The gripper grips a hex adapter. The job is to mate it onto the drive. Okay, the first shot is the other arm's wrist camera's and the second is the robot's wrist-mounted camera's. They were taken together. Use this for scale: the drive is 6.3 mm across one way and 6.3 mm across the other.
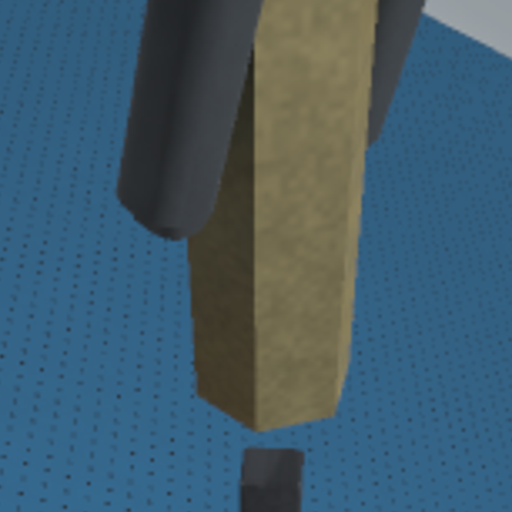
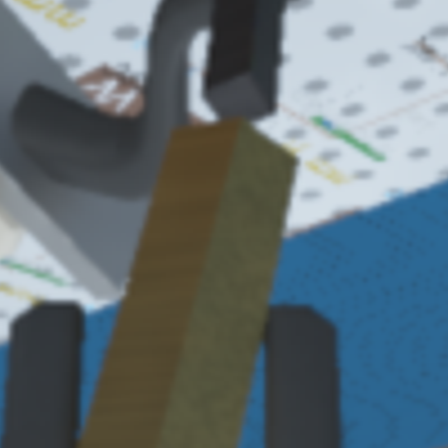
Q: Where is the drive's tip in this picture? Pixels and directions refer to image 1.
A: (272, 464)
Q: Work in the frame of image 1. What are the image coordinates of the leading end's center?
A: (273, 381)
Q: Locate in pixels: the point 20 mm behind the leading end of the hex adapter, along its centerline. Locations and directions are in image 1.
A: (275, 185)
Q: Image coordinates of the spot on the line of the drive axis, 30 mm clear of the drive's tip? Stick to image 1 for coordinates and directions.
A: (278, 167)
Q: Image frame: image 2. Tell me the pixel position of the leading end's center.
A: (231, 167)
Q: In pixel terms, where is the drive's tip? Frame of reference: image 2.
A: (238, 106)
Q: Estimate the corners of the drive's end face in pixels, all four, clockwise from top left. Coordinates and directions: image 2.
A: (197, 96), (249, 74), (278, 116), (227, 136)
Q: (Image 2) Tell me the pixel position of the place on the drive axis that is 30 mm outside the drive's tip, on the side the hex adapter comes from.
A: (216, 312)
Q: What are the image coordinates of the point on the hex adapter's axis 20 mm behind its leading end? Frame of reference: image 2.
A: (193, 316)
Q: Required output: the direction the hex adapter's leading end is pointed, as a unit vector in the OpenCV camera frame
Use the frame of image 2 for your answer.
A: [0.20, -0.76, 0.61]
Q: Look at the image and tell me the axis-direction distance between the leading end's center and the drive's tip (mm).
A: 9.7
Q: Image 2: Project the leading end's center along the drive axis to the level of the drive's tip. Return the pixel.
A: (237, 106)
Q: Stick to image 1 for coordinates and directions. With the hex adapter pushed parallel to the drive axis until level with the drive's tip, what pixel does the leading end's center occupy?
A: (271, 464)
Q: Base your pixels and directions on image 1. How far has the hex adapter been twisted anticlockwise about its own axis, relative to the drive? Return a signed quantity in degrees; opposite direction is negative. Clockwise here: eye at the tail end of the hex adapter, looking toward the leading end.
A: -9
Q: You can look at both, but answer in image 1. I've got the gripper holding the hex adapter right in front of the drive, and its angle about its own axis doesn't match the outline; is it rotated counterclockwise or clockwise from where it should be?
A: It's rotated 9° clockwise from where it should be.
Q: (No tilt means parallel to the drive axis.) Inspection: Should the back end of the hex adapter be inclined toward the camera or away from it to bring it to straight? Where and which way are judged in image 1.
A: The back end should be inclined 7° away from the camera.
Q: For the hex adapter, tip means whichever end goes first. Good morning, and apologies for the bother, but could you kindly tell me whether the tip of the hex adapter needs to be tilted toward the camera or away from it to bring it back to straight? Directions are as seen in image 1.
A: Toward
